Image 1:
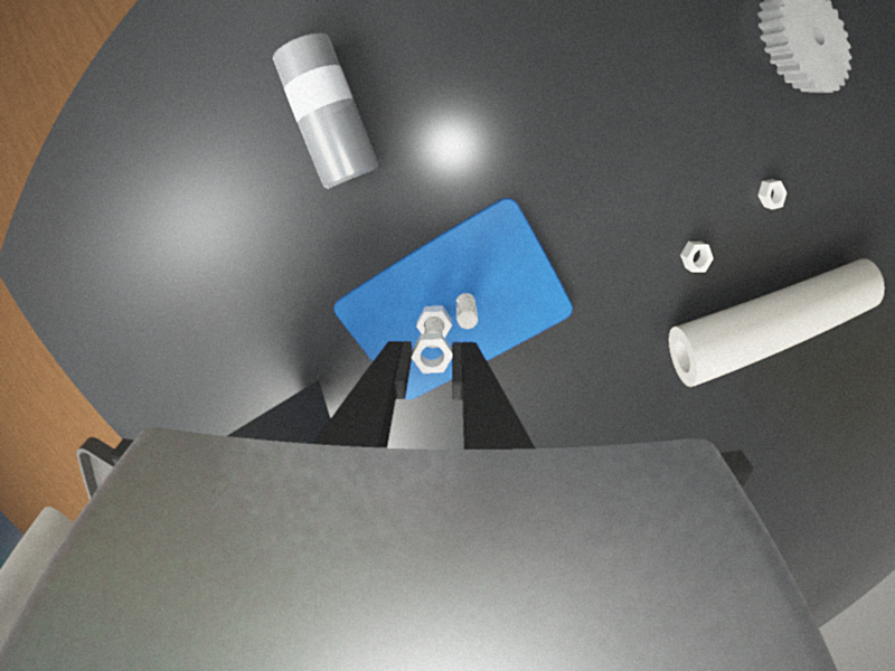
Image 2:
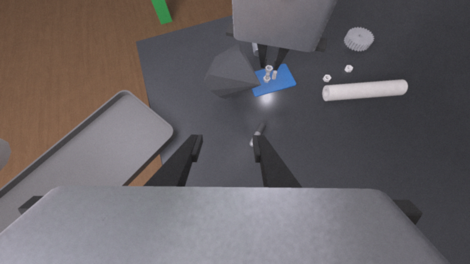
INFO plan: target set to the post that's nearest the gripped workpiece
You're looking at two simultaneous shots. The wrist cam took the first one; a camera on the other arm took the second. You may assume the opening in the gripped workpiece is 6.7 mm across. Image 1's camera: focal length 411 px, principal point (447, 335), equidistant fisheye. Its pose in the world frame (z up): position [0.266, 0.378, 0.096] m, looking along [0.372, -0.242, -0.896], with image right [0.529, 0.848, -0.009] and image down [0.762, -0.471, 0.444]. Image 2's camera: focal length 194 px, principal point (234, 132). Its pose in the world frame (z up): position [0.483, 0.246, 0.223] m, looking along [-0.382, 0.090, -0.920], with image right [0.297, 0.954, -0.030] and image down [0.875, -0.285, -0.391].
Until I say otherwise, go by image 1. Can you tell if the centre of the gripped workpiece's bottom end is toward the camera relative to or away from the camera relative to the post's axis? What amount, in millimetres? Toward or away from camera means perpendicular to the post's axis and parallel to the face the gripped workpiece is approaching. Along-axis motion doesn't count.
Toward, 0.6 mm
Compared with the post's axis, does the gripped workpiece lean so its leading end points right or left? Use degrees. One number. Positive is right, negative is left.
-3
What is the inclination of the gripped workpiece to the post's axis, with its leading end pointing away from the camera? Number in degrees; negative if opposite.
6
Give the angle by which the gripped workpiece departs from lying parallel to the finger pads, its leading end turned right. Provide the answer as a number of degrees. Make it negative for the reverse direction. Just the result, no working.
-4
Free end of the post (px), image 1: (432, 339)
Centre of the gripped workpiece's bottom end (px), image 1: (431, 349)
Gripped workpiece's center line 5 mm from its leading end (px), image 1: (432, 356)
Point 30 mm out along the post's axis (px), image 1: (427, 397)
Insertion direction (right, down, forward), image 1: [0.01, -0.44, 0.90]
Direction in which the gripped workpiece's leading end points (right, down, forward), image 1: [-0.06, -0.36, 0.93]
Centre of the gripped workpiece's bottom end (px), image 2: (268, 70)
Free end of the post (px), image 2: (267, 74)
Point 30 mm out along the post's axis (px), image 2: (270, 59)
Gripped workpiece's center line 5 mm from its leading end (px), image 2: (269, 67)
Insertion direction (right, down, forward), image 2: [0.03, 0.39, 0.92]
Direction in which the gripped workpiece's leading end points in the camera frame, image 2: [-0.06, 0.46, 0.89]
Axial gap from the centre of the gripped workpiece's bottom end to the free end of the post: 7.1 mm
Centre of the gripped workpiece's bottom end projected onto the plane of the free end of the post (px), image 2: (267, 73)
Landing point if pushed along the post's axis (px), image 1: (432, 337)
